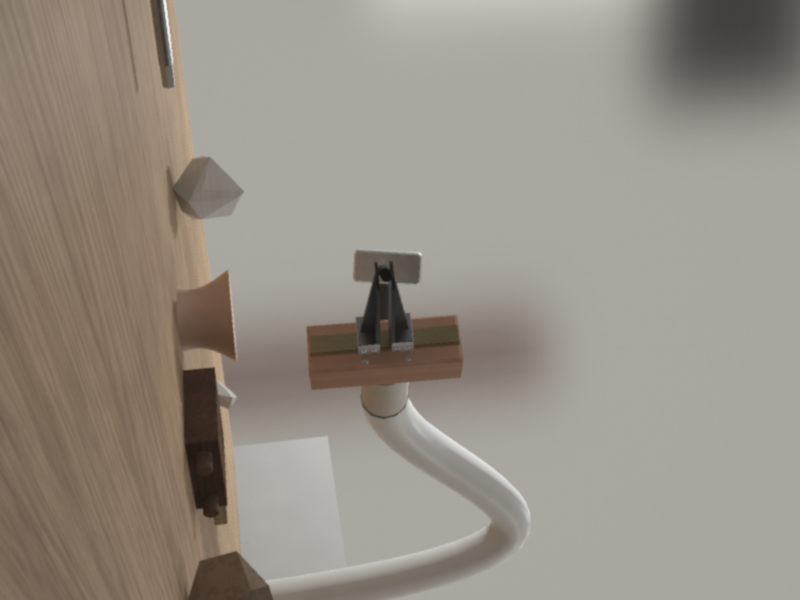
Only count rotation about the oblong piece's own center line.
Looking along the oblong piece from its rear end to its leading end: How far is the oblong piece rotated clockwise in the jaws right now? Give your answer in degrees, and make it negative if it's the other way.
+17
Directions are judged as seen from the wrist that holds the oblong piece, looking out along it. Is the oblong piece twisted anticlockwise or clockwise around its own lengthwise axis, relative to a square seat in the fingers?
Clockwise
